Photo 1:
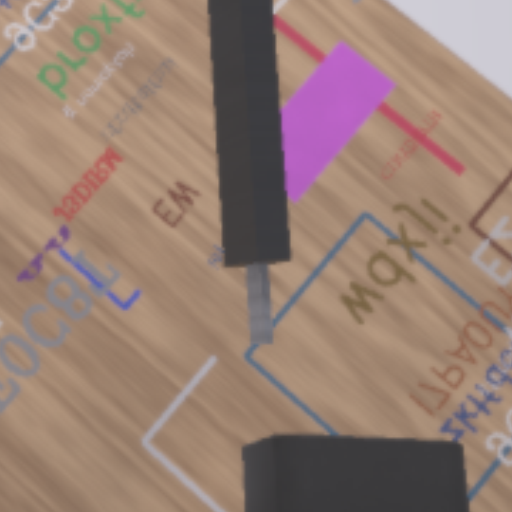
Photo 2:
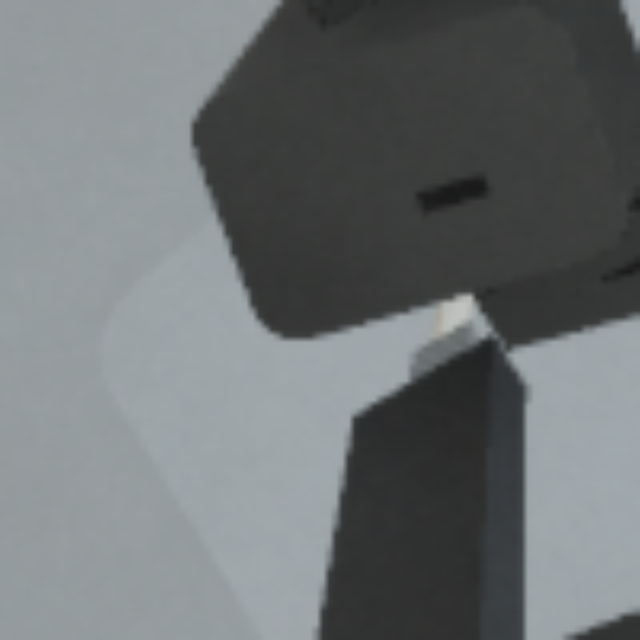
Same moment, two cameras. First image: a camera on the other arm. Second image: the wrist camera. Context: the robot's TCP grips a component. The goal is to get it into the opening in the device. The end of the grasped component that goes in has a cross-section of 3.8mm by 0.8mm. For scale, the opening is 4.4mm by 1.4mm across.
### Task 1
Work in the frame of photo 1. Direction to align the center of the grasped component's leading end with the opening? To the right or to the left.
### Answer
right
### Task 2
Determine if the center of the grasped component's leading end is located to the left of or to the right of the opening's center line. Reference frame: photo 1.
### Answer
left
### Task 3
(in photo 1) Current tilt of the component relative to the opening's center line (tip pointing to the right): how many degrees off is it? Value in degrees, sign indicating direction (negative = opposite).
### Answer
0.5
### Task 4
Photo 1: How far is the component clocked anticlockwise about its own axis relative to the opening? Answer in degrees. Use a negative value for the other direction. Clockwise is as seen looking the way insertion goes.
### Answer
12.9
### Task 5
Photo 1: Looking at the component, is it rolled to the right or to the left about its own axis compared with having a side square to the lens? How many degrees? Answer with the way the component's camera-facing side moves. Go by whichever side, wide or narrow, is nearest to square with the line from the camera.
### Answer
Can't tell exactly from this view: probably between 15.0° right and 48.0° right. A closer look or another angle would help.
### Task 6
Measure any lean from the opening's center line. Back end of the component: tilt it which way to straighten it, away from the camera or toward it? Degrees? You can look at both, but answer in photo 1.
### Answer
Away from the camera, 6.0°
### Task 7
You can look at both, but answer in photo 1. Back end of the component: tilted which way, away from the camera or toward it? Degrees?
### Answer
Toward the camera, 6.0°
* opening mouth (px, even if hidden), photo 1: (328, 441)
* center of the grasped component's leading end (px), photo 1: (262, 344)
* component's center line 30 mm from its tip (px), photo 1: (242, 50)
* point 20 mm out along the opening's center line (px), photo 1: (313, 234)
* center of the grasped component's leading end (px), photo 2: (444, 341)
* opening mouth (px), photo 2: (452, 194)
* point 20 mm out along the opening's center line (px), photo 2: (401, 325)
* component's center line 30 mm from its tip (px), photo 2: (421, 604)
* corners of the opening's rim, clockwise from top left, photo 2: (415, 193), (483, 173), (490, 194), (422, 214)
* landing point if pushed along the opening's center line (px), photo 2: (465, 281)
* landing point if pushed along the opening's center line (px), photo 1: (267, 439)
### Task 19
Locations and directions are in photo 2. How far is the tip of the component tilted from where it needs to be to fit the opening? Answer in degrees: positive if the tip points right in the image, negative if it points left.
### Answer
-5.5°
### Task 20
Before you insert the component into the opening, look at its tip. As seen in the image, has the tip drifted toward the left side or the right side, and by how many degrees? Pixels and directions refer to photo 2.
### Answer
The left side, 5.5 degrees
